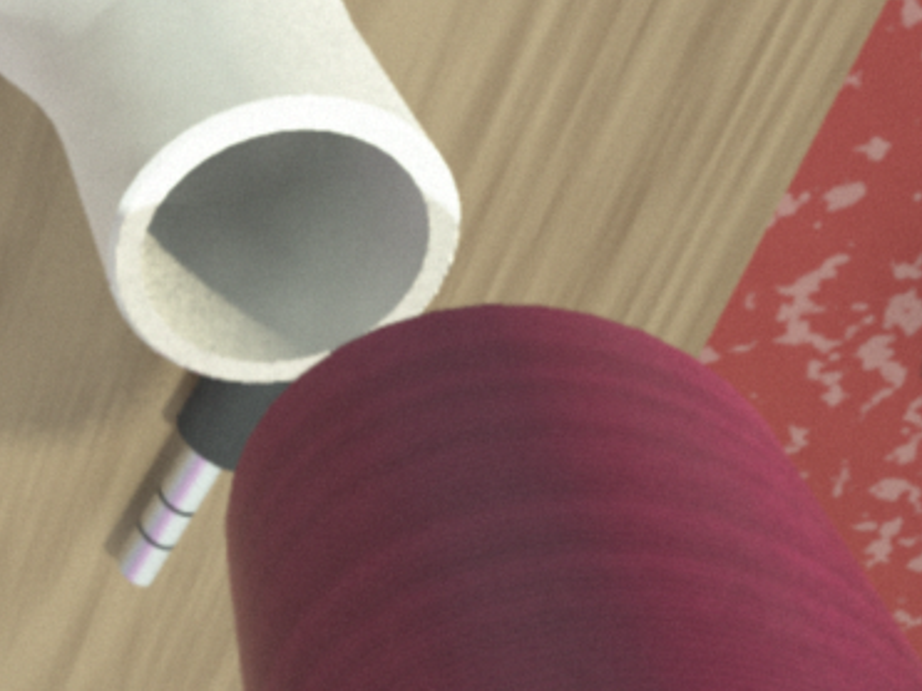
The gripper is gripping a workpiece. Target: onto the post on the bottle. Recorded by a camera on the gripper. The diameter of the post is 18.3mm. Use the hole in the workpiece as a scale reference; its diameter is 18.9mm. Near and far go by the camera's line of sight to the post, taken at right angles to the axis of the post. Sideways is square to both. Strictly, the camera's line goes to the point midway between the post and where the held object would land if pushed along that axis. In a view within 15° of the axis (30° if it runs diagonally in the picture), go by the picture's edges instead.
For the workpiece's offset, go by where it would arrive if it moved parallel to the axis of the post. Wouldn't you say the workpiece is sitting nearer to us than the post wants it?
No
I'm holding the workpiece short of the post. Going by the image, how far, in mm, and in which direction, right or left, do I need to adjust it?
2.9 mm, left
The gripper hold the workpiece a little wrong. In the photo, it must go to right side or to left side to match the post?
Left side
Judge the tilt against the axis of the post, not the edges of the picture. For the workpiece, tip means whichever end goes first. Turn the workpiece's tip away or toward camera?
toward
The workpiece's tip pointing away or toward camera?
away
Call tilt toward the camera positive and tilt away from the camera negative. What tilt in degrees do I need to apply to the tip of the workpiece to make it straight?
+14°
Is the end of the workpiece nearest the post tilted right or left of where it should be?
right
